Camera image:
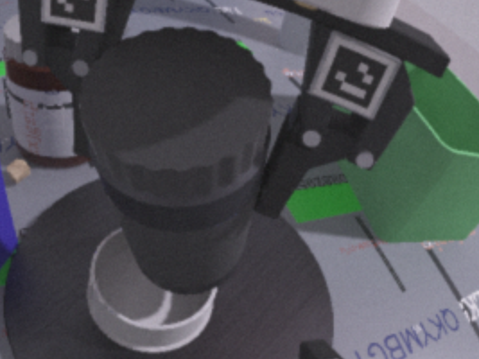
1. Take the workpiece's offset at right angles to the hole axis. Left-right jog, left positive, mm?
11 mm

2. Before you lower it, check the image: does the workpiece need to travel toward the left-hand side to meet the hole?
Yes

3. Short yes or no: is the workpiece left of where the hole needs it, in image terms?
No

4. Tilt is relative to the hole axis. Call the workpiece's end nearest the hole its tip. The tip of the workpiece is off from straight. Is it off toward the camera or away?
away

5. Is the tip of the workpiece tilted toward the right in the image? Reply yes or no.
yes

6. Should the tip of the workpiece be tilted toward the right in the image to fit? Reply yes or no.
no

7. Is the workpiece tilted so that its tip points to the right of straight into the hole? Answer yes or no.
yes

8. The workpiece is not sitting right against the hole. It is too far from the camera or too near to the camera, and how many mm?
Too far from the camera, by 13 mm.

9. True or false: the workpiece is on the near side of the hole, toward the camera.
False

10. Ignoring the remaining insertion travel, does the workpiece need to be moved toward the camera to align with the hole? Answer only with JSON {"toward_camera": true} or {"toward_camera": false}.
{"toward_camera": true}
